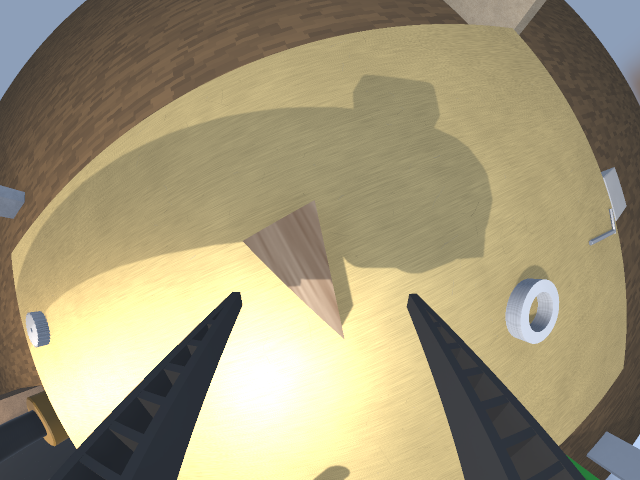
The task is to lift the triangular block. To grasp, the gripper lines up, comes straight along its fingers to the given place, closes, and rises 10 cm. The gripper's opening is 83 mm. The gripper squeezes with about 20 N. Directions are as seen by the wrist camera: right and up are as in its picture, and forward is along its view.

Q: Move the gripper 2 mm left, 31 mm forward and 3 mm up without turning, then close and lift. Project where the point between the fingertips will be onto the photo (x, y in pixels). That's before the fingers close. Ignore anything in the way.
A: (320, 284)

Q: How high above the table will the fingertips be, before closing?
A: 11 mm

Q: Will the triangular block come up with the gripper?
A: Yes

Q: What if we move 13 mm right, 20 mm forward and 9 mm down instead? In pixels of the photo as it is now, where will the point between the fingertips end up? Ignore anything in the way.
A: (347, 307)

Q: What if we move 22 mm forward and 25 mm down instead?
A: (323, 334)
